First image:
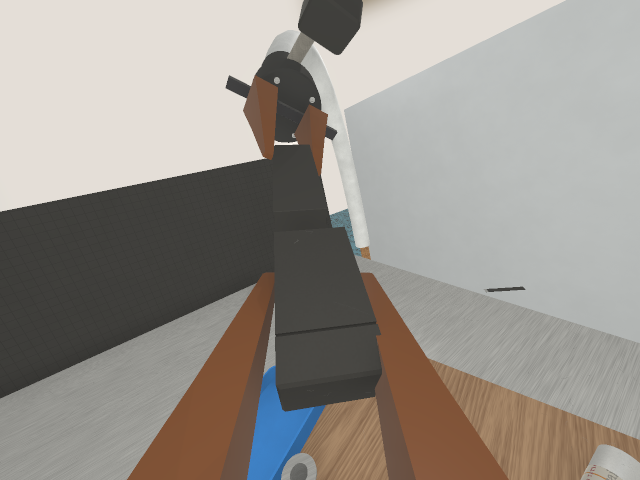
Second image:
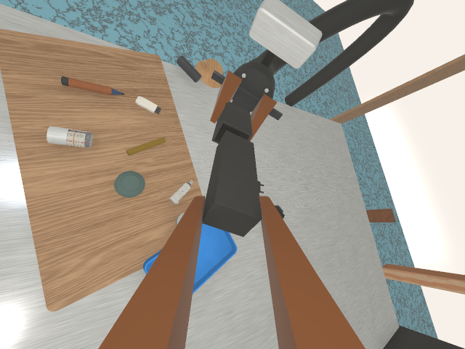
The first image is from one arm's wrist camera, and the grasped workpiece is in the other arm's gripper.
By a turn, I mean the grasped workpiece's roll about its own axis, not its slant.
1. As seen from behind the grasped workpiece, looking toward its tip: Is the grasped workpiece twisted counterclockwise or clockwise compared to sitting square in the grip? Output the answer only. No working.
clockwise

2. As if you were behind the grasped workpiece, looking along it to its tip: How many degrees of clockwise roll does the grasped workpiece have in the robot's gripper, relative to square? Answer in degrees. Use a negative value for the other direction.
27

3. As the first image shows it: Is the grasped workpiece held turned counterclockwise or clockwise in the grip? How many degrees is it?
counterclockwise, 27°
